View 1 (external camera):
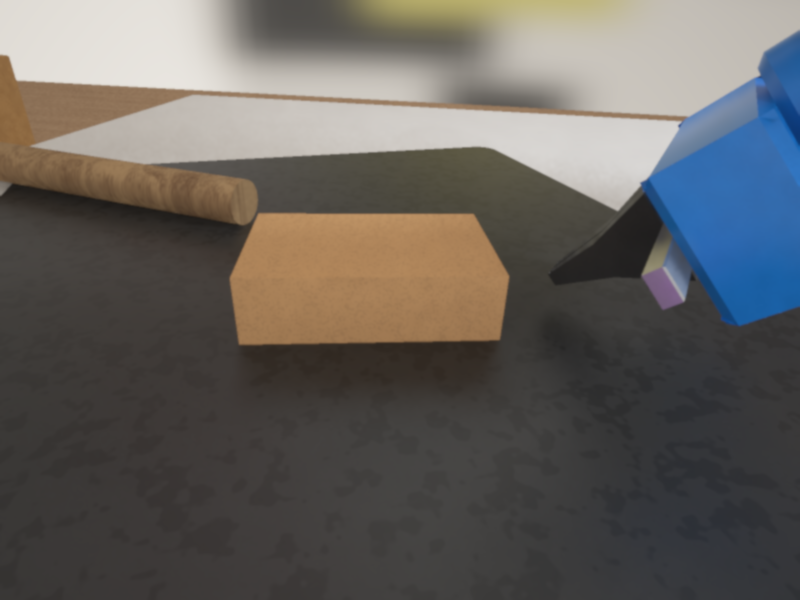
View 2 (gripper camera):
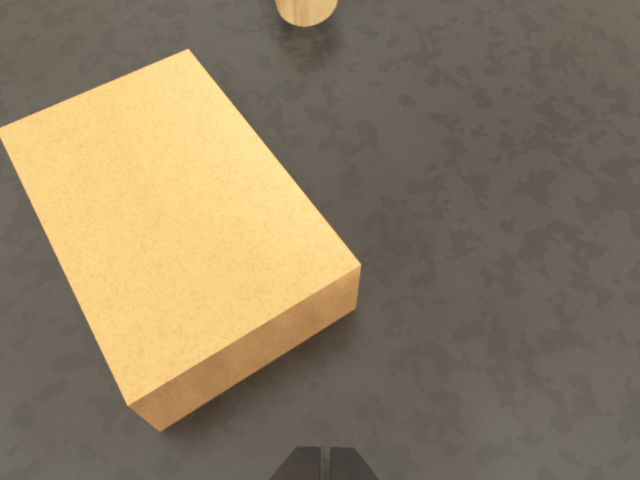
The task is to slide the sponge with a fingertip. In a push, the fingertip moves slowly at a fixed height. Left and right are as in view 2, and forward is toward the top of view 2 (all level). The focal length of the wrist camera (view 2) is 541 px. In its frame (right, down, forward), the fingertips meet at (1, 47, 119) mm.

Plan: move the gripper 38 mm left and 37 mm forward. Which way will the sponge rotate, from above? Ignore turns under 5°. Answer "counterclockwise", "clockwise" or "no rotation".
clockwise

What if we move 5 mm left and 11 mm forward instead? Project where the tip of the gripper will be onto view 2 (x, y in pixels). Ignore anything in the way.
(301, 404)
